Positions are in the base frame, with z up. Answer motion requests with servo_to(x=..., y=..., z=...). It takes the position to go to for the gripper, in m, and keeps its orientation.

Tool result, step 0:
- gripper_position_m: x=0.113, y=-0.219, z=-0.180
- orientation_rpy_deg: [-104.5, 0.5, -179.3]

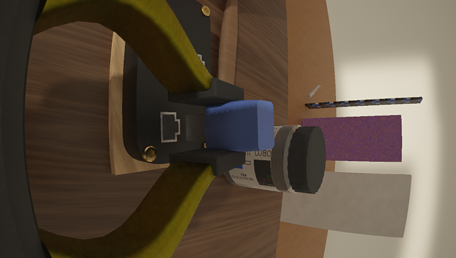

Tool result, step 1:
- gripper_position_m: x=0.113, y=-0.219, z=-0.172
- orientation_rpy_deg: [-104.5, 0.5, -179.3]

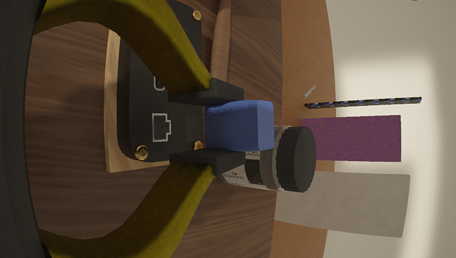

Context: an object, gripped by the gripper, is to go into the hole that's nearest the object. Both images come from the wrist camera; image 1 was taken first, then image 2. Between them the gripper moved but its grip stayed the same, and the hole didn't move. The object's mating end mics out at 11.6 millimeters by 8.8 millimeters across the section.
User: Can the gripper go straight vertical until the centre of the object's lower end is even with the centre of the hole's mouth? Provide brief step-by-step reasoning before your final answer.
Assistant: Now at x=0.113, y=-0.219, z=-0.172
Move by x=0.000, y=0.000, z=-0.016
x: 0.113 + 0.000 = 0.113
y: -0.219 + 0.000 = -0.219
z: -0.172 - 0.016 = -0.188
Answer: servo_to(x=0.113, y=-0.219, z=-0.188)
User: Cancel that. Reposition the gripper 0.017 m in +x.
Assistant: servo_to(x=0.130, y=-0.219, z=-0.172)
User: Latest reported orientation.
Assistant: [-104.5, 0.5, -179.3]
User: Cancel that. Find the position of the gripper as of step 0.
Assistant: x=0.113, y=-0.219, z=-0.180
